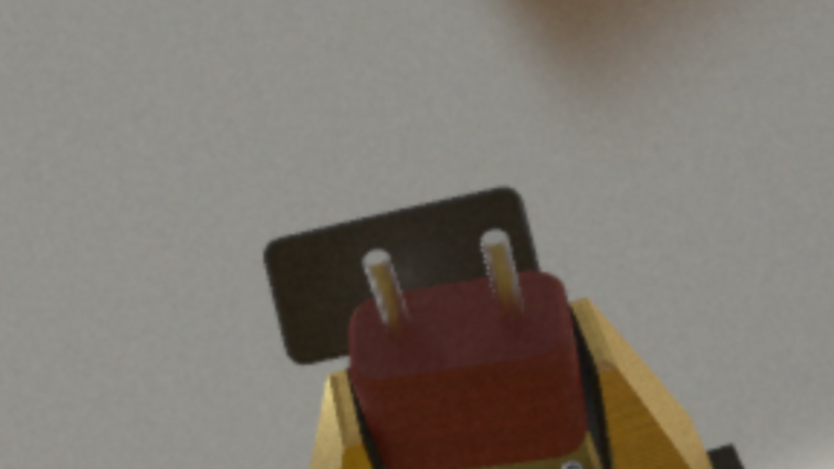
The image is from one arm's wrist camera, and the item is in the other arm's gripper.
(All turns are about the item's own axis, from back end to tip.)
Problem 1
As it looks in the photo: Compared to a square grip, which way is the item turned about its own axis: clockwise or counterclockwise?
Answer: Clockwise

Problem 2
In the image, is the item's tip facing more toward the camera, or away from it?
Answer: Toward

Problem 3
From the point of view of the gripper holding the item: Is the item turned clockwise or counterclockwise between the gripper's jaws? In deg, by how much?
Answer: 11° counterclockwise

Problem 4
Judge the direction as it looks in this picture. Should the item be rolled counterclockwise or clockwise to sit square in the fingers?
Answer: Counterclockwise

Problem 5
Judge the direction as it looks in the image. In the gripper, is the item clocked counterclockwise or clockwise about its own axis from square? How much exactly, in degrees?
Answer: 11° clockwise
